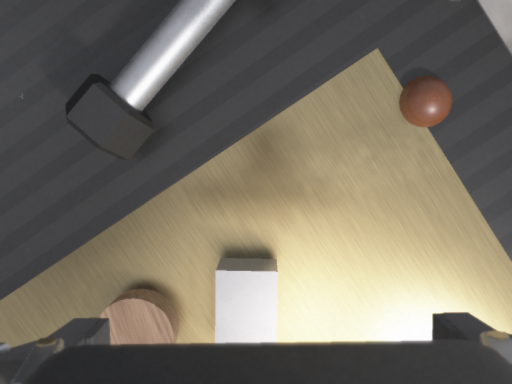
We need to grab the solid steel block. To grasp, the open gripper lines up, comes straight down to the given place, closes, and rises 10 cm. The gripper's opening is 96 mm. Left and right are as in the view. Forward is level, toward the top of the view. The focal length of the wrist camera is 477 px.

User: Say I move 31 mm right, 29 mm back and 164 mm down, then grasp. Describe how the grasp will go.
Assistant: A finger hits the solid steel block on the way in.
